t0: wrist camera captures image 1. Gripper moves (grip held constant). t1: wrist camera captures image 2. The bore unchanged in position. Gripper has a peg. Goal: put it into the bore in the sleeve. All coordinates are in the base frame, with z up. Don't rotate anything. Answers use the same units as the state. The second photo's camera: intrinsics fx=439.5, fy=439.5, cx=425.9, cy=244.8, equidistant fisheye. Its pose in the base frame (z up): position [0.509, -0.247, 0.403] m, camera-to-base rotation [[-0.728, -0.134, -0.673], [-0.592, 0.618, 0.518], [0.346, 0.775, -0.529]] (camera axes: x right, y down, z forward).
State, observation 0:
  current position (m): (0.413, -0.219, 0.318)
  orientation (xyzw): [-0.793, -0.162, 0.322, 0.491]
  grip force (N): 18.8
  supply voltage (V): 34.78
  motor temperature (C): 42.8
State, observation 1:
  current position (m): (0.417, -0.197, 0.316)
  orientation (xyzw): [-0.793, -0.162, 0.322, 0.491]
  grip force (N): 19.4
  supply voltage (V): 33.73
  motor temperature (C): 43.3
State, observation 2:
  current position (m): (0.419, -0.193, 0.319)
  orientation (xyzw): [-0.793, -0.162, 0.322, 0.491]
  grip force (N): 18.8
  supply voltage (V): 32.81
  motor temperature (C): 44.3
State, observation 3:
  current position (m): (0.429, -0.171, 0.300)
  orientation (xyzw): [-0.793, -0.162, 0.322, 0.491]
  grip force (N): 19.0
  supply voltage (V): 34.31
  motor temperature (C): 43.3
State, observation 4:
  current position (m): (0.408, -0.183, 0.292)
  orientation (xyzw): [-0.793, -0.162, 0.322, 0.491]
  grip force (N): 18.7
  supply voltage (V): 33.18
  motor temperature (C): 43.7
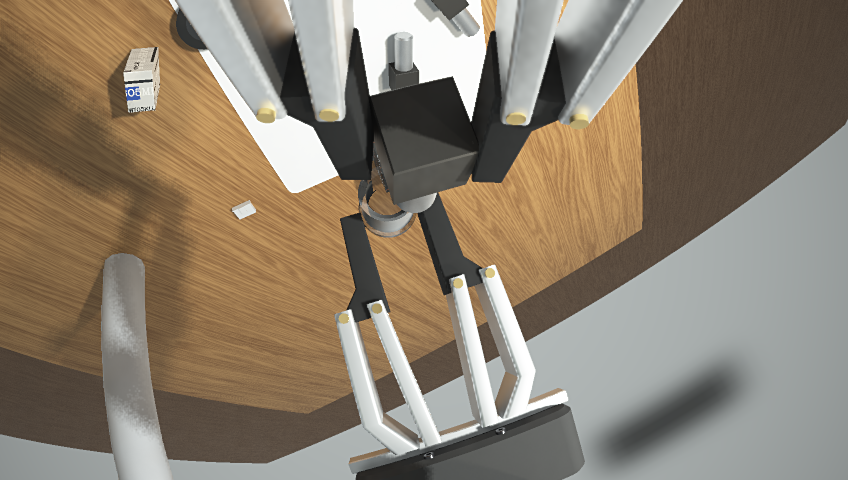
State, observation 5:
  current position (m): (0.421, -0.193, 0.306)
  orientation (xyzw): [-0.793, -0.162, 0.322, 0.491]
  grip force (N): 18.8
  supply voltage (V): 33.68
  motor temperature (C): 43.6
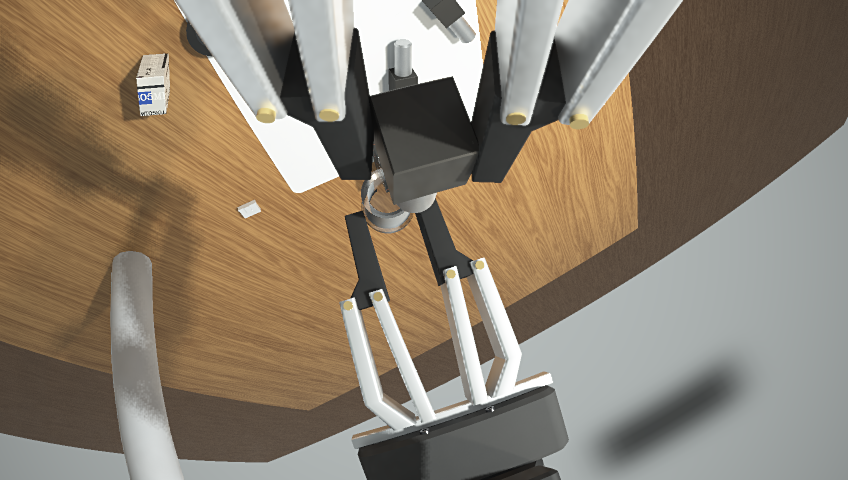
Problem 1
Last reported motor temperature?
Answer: 43.6 C

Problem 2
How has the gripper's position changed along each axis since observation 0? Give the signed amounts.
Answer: (0.008, 0.026, -0.012)

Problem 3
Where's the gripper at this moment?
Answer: (0.421, -0.193, 0.306)
